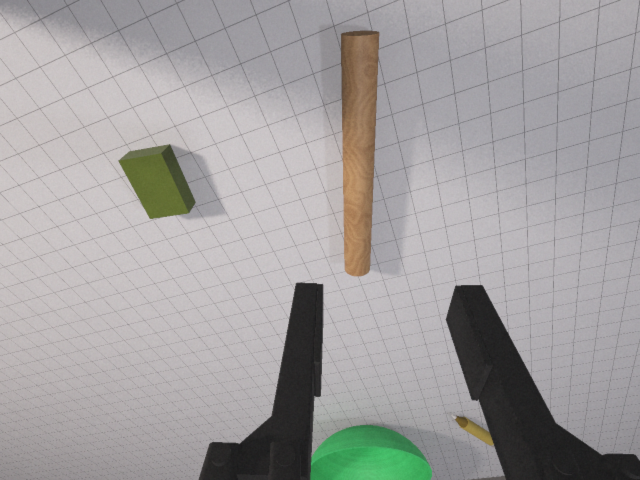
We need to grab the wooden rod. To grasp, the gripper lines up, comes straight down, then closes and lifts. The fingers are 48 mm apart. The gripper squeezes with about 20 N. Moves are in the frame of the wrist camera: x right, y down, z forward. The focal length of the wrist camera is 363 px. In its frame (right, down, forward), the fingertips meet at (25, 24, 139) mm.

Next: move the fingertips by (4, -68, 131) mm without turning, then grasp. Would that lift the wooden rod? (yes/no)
yes

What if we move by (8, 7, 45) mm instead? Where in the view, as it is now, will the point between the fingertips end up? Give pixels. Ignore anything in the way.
(386, 301)

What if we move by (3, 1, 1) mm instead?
(394, 303)

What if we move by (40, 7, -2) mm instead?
(492, 321)
